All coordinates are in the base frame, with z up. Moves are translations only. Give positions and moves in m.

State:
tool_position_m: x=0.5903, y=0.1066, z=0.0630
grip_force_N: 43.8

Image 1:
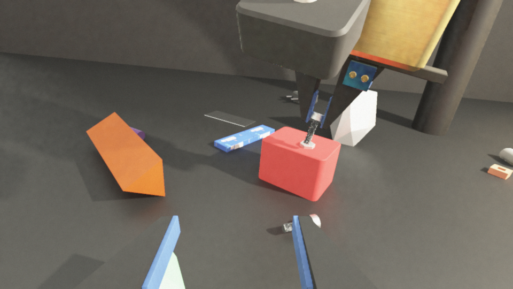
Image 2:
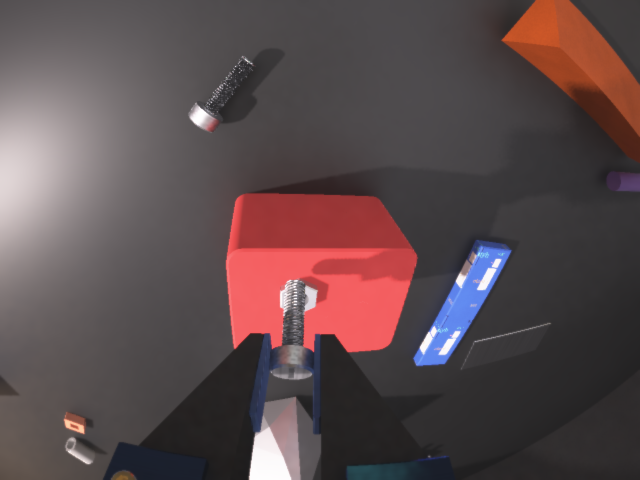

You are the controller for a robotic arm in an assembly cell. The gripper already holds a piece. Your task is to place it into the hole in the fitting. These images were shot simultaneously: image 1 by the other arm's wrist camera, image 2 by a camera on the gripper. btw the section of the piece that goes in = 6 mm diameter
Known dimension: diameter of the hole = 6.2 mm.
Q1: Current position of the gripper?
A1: x=0.5903, y=0.1066, z=0.0630
